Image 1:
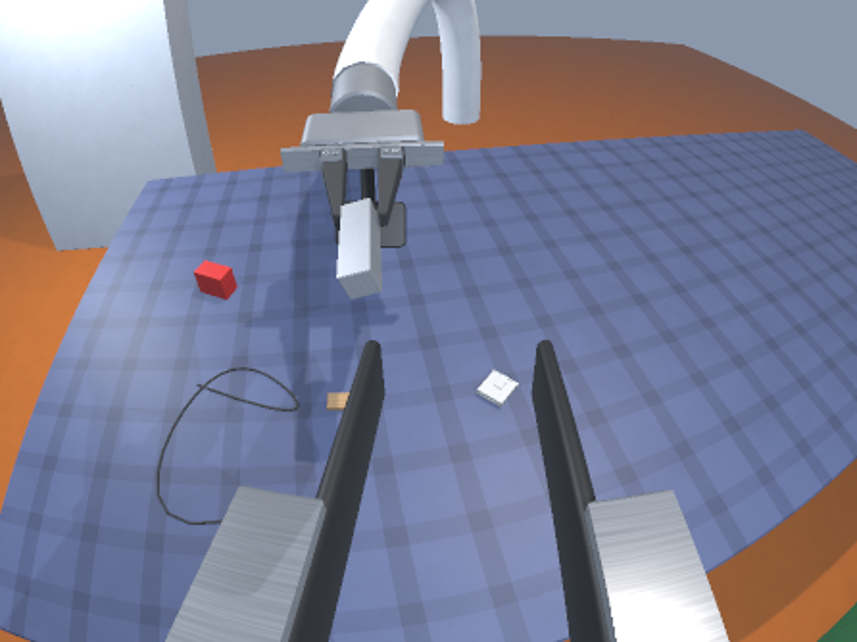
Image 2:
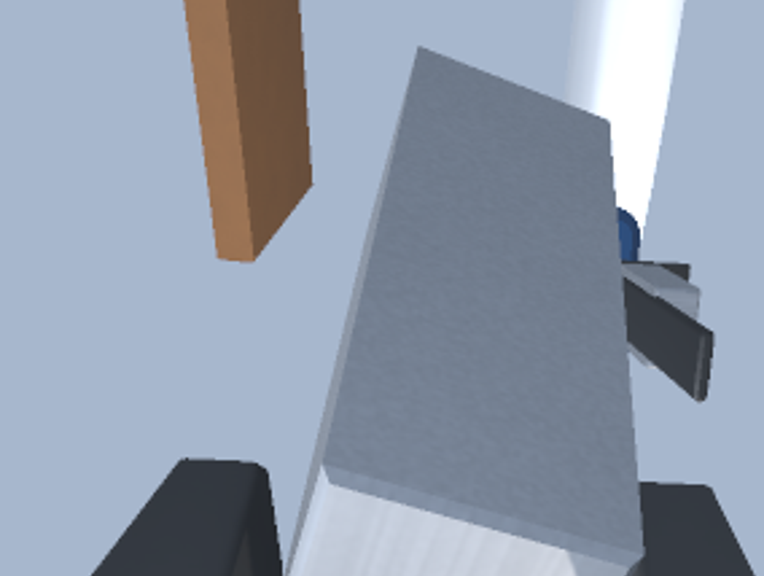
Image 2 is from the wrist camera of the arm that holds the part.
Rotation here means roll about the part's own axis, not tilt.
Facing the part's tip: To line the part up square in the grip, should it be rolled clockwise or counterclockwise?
Clockwise
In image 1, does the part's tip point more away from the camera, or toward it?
Toward
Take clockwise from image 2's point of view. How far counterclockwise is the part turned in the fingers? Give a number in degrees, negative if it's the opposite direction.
-17
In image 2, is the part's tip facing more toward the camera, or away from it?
Away
